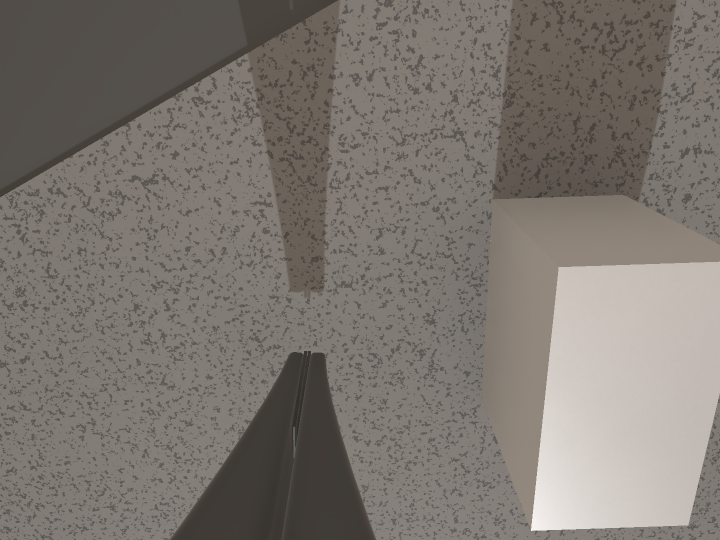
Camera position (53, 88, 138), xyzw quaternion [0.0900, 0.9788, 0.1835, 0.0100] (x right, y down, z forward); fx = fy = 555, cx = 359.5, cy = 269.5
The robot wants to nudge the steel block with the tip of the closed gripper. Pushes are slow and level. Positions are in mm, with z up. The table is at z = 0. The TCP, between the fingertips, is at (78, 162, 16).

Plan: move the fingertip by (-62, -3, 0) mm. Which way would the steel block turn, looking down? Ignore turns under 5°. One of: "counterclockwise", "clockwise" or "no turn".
no turn
